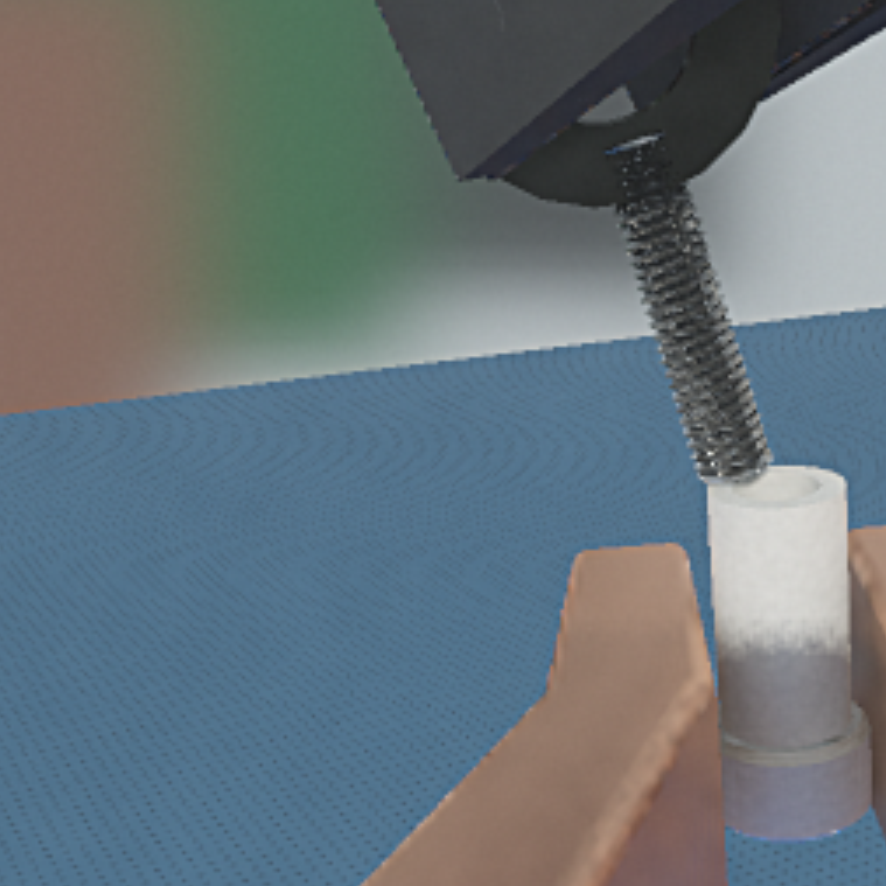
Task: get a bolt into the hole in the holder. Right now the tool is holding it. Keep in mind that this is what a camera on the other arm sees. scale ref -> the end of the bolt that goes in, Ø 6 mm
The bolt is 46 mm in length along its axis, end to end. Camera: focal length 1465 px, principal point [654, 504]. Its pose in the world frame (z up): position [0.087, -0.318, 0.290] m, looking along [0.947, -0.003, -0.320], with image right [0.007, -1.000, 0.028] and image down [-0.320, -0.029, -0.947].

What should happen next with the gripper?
Tilt the bolt's rear end 13.7° right and 2.1° away from the camera, pivoting on its tip. Move the bolt 2.9 mm right and 2.3 mm toward the camera. Then guide it straight in.
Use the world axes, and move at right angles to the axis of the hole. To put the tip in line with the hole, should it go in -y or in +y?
-y
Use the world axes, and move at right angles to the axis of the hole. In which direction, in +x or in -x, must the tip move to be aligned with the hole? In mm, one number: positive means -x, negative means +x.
2.4
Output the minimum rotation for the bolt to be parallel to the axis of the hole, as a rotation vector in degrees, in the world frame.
[14, 1, 0]
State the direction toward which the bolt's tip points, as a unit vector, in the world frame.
[0.02, -0.33, -0.94]
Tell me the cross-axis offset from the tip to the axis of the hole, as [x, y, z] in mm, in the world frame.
[-2.4, -2.8, 0.3]
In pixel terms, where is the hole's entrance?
[776, 486]
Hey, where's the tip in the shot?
[736, 468]
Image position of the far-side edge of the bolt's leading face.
[735, 456]
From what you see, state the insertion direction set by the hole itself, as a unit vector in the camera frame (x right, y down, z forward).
[0.06, 0.95, 0.32]
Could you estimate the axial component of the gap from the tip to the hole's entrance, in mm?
0.8 mm
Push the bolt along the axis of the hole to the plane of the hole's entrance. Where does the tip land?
[736, 478]
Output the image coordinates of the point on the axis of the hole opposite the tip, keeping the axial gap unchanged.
[775, 476]
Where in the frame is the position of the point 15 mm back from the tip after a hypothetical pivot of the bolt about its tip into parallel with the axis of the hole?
[726, 271]
